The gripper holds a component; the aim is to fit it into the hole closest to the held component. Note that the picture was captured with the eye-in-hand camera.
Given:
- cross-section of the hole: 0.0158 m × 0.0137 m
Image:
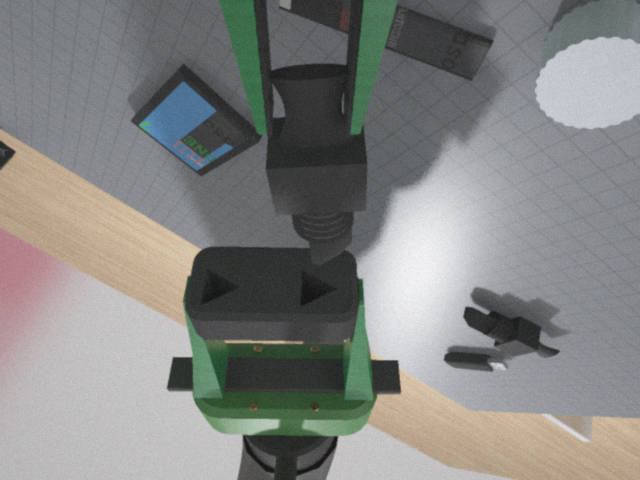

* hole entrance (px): (313, 288)
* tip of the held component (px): (326, 254)
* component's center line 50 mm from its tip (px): (315, 138)
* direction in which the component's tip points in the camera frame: [0.06, 0.58, 0.81]
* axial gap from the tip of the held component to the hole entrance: 27 mm
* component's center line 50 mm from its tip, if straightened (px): (332, 138)
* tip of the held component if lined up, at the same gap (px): (313, 247)
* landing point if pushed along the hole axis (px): (324, 295)
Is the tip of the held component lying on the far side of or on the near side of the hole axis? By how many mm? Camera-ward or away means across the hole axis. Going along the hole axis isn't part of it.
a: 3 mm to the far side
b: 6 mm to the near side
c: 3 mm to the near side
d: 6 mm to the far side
c
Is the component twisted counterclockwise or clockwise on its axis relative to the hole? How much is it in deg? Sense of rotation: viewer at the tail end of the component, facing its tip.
counterclockwise, 1°
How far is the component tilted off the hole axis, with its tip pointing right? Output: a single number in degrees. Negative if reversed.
5
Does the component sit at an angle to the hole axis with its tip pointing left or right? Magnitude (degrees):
right, 5°
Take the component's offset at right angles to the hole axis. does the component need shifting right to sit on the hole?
no
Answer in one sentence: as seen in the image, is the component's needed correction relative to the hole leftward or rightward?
Its needed correction is leftward.
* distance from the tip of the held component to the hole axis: 5 mm
